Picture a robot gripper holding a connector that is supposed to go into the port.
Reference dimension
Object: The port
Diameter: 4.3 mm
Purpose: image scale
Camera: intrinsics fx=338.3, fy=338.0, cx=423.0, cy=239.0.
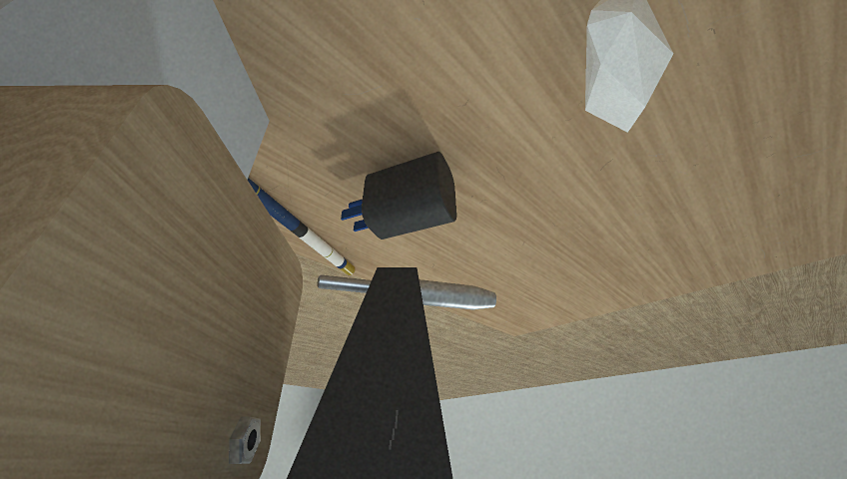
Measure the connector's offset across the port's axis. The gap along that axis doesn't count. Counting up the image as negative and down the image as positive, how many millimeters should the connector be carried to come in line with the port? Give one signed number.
+38 mm
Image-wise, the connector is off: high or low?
High
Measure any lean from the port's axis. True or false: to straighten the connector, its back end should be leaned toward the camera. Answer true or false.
true
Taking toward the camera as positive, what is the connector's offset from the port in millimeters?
-11 mm
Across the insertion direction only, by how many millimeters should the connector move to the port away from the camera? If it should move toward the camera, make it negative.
-11 mm
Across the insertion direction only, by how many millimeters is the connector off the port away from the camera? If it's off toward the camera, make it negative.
+11 mm
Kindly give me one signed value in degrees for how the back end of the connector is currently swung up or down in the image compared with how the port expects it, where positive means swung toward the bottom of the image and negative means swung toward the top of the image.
+3.8°
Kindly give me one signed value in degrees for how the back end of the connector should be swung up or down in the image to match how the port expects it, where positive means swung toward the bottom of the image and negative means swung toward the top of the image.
-3.8°
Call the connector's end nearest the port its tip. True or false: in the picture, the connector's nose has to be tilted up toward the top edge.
False
